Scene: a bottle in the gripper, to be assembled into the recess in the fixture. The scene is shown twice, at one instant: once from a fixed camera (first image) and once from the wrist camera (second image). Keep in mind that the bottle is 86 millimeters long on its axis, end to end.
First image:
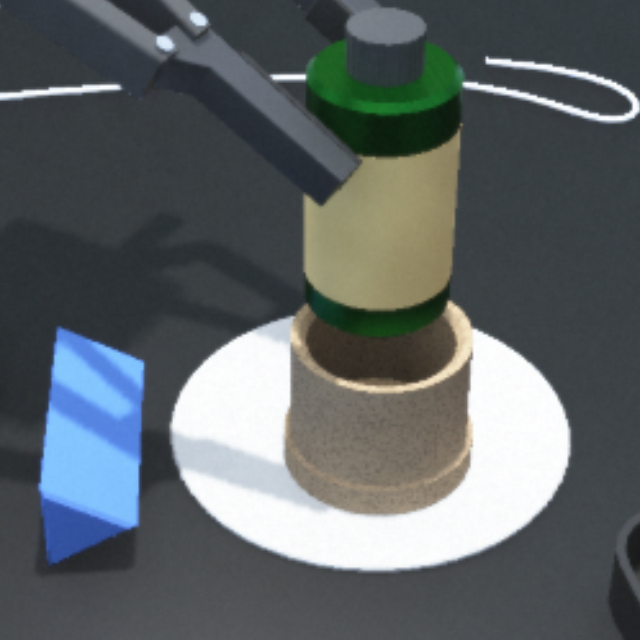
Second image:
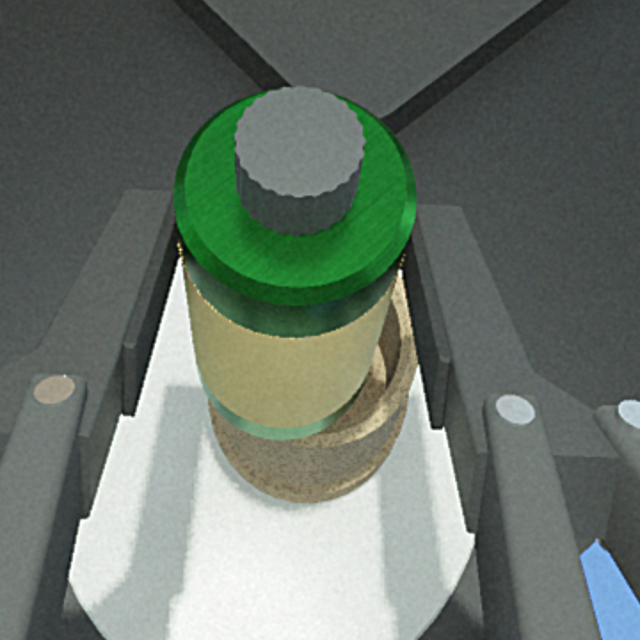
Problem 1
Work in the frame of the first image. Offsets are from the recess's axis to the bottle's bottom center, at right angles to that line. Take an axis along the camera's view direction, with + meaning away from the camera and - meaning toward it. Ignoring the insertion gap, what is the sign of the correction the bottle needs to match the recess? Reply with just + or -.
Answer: -
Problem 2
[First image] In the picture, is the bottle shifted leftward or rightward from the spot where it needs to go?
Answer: It's shifted leftward.
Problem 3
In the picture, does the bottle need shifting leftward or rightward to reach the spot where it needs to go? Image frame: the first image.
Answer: It needs shifting rightward.
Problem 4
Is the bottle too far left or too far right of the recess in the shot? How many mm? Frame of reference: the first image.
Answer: Left, 2 mm
